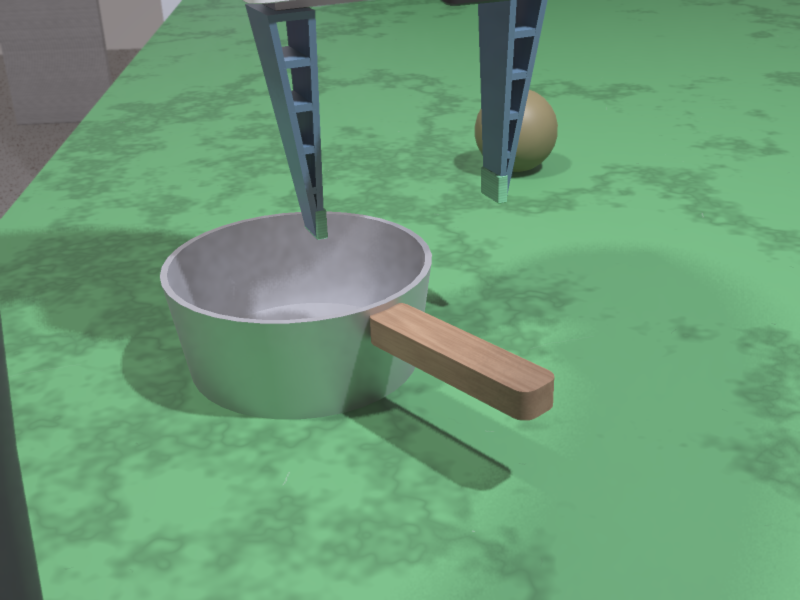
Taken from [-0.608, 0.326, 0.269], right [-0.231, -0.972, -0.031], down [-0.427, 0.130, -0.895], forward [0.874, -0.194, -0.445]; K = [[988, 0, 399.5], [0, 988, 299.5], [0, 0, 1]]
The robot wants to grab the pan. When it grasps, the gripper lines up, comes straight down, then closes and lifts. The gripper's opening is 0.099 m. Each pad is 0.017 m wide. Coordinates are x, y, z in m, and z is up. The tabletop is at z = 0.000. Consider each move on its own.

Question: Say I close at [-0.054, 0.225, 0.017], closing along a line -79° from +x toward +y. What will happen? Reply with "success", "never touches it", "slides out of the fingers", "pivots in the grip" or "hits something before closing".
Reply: hits something before closing

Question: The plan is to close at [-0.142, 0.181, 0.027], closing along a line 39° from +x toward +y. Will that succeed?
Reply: No.
